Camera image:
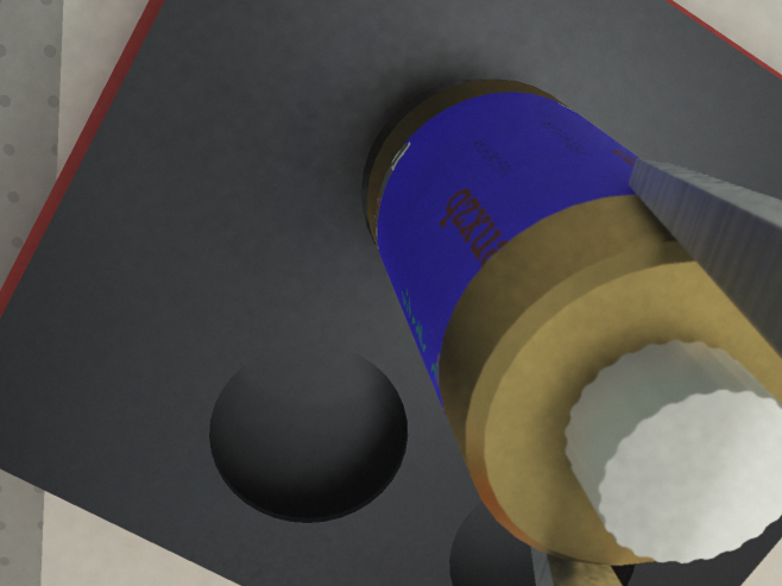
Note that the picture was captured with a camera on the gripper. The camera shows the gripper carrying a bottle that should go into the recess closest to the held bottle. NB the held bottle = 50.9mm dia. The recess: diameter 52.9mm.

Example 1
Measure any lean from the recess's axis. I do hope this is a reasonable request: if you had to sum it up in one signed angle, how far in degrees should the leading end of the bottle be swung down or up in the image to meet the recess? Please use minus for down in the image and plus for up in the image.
-8°
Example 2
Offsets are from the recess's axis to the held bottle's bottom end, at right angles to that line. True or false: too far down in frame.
False
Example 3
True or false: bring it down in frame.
True
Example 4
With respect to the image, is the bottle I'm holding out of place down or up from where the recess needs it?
up
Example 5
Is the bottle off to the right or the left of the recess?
It's off to the left.
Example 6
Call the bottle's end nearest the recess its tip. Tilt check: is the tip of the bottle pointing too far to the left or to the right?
left
